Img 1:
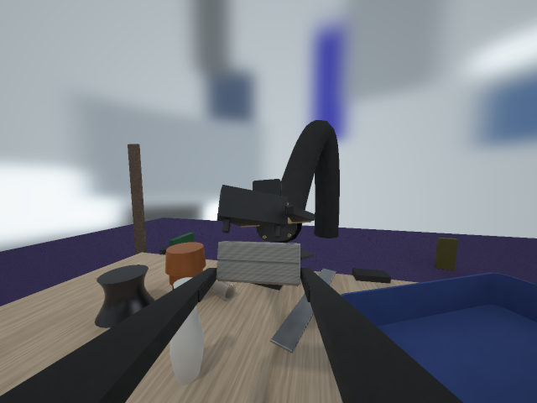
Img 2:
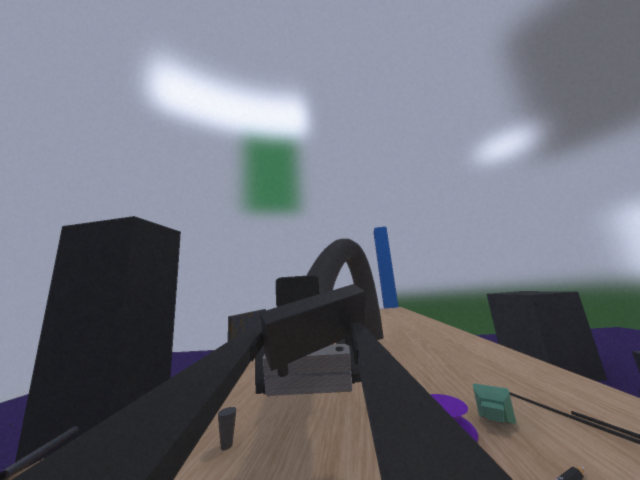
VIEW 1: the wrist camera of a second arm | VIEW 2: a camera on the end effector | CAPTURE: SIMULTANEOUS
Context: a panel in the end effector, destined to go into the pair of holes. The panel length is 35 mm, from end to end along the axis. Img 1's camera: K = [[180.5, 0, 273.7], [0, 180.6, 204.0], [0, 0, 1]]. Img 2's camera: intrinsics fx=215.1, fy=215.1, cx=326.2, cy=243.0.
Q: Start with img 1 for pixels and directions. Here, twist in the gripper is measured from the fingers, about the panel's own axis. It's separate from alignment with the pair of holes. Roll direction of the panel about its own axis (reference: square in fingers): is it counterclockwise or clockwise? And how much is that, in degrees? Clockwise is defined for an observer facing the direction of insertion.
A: Counterclockwise, 31°
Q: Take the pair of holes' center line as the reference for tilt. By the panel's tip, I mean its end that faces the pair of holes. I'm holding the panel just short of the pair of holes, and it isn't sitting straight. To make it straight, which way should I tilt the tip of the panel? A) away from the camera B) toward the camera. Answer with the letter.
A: A
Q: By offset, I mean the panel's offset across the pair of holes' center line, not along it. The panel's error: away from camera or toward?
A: Away from the camera.
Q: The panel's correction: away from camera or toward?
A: Toward the camera.
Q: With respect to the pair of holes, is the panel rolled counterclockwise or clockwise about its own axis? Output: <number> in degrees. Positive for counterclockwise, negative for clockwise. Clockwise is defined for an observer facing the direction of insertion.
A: +30
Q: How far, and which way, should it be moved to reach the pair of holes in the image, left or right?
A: 5 mm right
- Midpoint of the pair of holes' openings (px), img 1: [259, 242]
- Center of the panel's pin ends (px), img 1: [253, 235]
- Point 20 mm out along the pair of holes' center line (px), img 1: [260, 212]
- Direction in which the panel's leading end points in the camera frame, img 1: [0.00, 0.92, -0.39]
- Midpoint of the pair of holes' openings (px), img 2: [307, 350]
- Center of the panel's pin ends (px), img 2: [318, 357]
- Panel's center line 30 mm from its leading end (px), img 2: [316, 309]
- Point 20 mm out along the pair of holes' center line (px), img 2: [304, 318]
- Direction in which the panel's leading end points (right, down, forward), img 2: [0.02, 0.96, 0.27]
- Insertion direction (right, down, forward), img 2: [0.07, 1.00, 0.02]
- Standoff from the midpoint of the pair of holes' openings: 4 mm
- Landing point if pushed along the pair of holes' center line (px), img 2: [319, 364]
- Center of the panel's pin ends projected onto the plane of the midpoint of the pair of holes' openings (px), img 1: [252, 240]
